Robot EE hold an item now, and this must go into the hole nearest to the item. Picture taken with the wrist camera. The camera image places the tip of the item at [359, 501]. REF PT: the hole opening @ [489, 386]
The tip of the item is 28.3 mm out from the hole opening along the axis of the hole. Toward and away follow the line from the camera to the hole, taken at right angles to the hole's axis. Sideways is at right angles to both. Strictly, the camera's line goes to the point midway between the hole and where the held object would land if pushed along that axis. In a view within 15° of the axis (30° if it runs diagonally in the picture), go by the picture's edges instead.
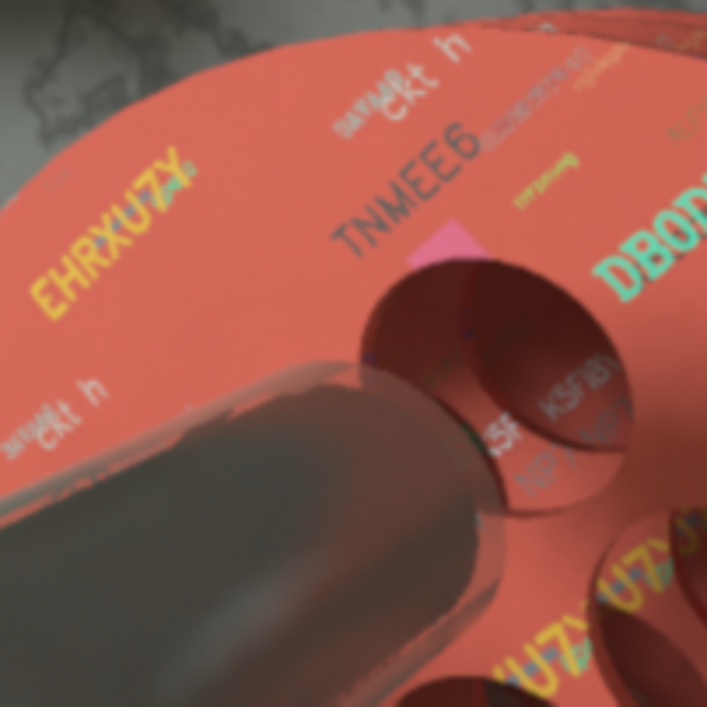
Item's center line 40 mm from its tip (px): [104, 658]
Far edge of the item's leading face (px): [263, 556]
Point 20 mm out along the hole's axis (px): [409, 430]
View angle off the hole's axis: 21°
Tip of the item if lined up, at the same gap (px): [371, 451]
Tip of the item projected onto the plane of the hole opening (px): [477, 430]
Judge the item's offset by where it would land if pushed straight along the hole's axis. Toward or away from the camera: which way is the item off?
Away from the camera
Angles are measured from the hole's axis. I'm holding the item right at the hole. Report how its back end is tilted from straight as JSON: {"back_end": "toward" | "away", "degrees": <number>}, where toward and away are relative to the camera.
{"back_end": "away", "degrees": 2}
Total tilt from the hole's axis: 2°
